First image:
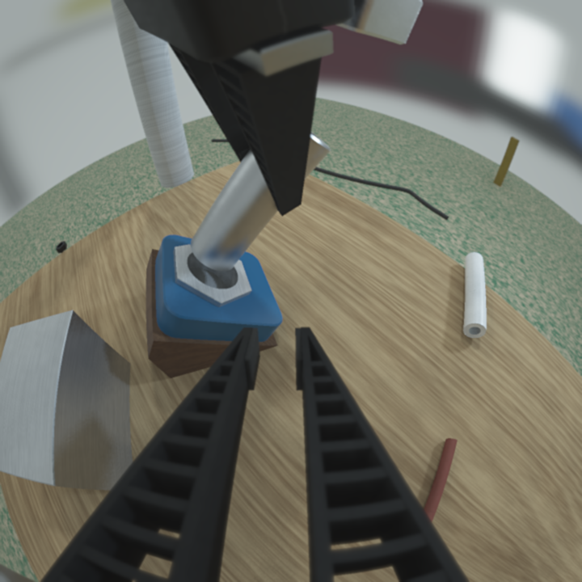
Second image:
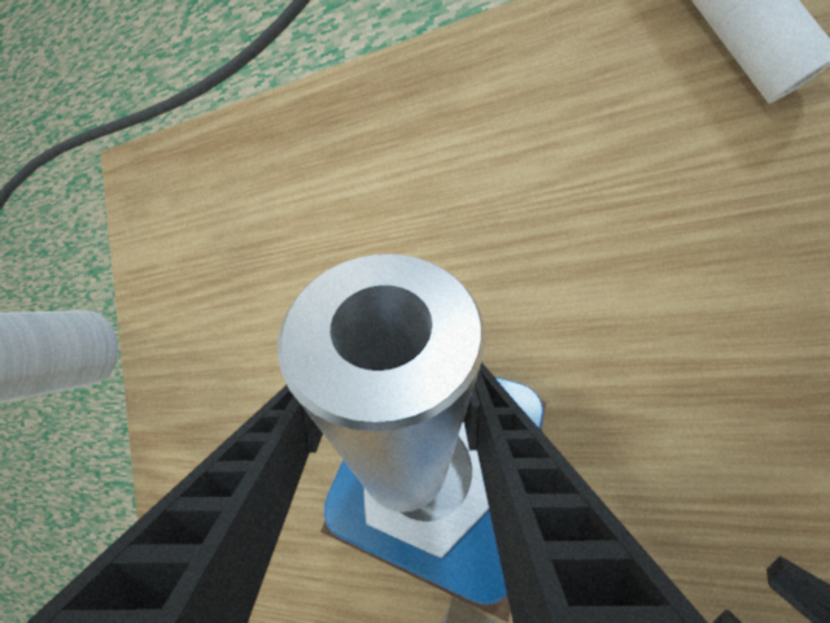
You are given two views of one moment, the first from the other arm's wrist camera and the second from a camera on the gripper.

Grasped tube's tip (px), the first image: (213, 251)
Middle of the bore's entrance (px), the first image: (213, 268)
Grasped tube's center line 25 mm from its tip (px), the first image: (232, 223)
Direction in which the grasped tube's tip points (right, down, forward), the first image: [-0.62, 0.59, 0.52]
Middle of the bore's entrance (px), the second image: (425, 467)
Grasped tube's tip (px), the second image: (404, 461)
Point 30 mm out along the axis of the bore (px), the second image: (417, 450)
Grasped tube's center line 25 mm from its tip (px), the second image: (401, 443)
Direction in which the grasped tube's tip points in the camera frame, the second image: [0.01, 0.58, 0.81]
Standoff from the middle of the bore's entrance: 7.6 mm
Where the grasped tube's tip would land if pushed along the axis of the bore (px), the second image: (406, 465)
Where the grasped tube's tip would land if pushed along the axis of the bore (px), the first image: (209, 260)
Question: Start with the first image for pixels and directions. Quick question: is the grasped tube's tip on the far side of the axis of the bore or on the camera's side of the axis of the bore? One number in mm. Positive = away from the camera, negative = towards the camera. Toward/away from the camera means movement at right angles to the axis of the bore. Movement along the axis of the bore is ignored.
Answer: 5.9
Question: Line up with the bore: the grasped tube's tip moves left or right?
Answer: Right
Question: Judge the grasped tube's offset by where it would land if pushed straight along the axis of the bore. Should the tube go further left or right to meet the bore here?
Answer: right
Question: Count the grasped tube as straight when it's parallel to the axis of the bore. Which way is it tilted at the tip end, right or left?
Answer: left
